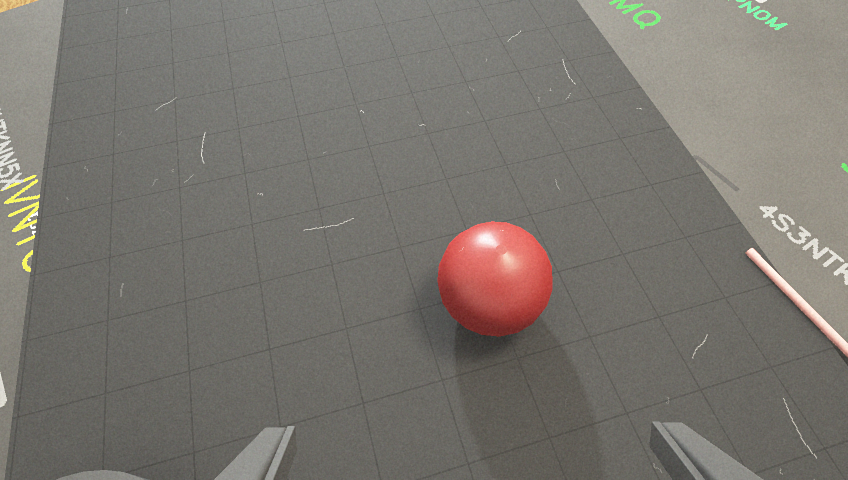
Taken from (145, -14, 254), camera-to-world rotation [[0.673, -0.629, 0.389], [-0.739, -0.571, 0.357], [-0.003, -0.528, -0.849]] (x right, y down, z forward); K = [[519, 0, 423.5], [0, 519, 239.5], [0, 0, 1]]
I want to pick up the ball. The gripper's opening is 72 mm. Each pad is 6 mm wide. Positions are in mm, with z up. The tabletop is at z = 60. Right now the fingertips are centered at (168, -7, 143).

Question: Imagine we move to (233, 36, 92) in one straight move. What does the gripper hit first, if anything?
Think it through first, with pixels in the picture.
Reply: Path of the gripper's tip: (473, 435) to (485, 245)
Height above the table: 83 mm to 32 mm
Nothing is in the way.
Answer: Nothing

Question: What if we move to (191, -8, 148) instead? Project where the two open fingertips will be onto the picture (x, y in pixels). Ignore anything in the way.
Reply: (380, 352) and (720, 348)

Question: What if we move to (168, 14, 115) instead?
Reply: (268, 404) and (542, 401)

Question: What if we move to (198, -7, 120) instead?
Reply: (401, 367) and (675, 364)

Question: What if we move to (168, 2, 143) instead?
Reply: (268, 407) and (611, 403)

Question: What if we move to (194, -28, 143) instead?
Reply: (457, 414) and (803, 410)

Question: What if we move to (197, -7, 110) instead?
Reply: (401, 380) and (659, 377)
